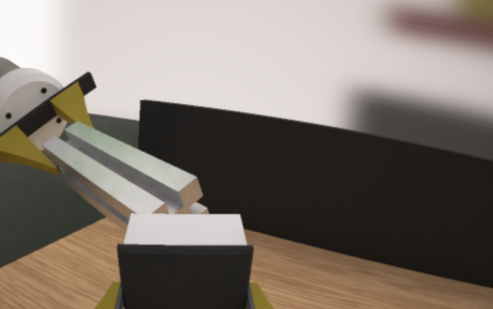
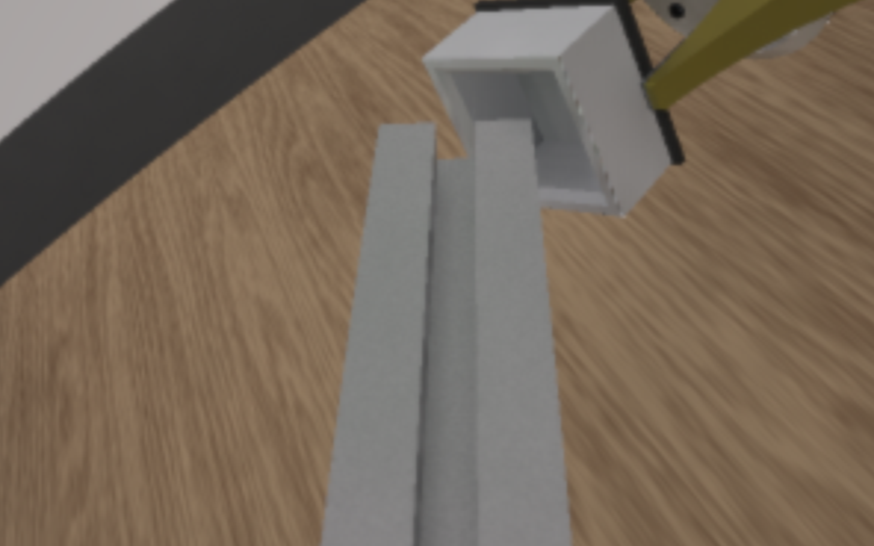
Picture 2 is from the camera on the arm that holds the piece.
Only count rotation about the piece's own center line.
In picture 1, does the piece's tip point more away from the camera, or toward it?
Toward

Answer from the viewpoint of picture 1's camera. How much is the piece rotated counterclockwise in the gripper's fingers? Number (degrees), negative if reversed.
-4
